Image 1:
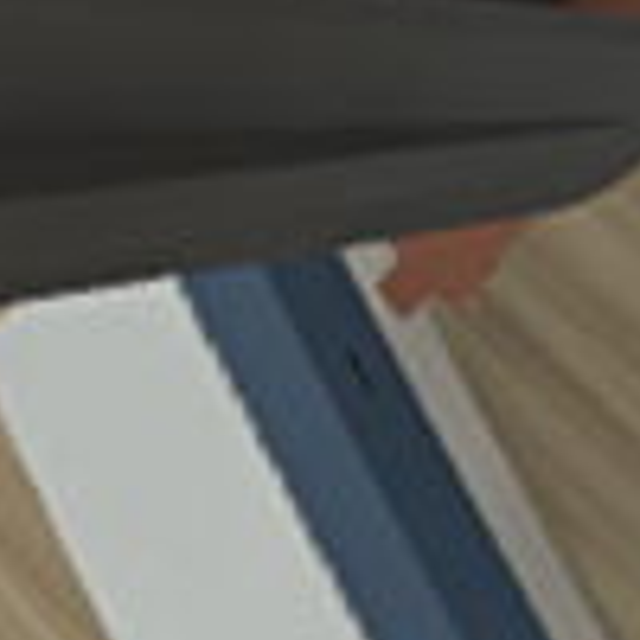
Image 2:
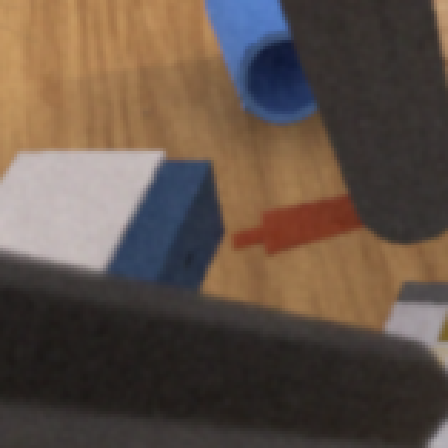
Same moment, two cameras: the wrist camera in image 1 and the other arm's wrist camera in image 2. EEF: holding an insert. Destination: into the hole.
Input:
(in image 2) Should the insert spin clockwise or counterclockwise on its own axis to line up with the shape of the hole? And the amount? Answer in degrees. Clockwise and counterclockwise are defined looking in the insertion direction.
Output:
Hard to tell from this view: probably between 19.0° clockwise and 22.0° counterclockwise. A closer look or another angle would help.
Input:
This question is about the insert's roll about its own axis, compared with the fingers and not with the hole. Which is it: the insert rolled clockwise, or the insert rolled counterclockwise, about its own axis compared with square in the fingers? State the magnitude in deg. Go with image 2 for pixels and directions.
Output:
Unclear from this view: probably between 5.0° clockwise and 36.0° counterclockwise. I'd look again from closer, or from another side.
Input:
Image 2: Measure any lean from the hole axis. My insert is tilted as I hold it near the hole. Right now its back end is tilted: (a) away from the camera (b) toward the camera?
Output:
a
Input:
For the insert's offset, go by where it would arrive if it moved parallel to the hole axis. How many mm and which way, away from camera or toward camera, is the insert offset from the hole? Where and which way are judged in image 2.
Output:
1.8 mm away from the camera.
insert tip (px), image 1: (389, 304)
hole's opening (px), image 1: (360, 372)
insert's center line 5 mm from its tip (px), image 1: (424, 261)
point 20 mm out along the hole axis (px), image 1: (556, 244)
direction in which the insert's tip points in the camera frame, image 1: [-0.58, 0.69, 0.43]
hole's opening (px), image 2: (188, 261)
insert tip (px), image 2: (232, 242)
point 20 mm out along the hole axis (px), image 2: (327, 261)
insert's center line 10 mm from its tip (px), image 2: (301, 224)
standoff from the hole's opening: 5.9 mm
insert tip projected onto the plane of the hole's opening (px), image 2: (191, 242)
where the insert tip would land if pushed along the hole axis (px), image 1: (334, 341)
